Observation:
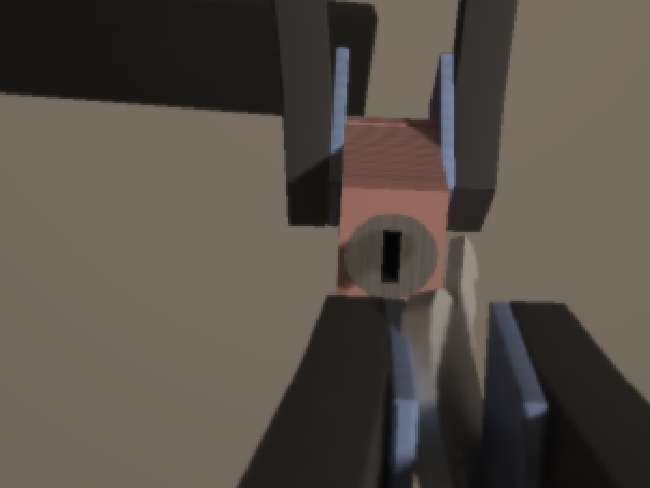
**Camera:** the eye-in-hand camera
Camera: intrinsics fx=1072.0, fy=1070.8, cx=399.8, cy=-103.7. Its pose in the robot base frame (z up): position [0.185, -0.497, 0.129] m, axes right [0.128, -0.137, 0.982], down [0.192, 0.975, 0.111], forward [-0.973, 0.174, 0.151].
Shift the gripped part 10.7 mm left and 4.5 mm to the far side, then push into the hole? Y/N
No. Swing the gripped part's rear end 7.9° right, pivoting on its leading end. Roll it 19.0° clockwise, as seen from its rear end. Then make that move, and push it straight in.
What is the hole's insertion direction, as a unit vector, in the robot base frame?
[-1.00, 0.00, 0.09]
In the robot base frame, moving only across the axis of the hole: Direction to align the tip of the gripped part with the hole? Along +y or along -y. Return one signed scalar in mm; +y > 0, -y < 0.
7.0
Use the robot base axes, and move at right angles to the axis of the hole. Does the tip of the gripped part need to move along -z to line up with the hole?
Yes
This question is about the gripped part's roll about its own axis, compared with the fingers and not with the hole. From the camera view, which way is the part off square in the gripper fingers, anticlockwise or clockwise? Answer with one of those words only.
anticlockwise
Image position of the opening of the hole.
[391, 256]
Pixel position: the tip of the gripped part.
[465, 252]
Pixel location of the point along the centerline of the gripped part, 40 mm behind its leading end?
[448, 446]
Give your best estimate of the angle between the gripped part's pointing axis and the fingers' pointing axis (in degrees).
12.6°
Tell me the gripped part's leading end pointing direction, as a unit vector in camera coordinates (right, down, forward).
[0.11, -0.17, 0.98]
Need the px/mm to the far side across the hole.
6.2
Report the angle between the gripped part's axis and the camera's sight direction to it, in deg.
28.3°
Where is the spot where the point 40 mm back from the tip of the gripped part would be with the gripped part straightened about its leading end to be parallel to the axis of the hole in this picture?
[503, 451]
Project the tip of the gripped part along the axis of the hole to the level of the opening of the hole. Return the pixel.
[459, 220]
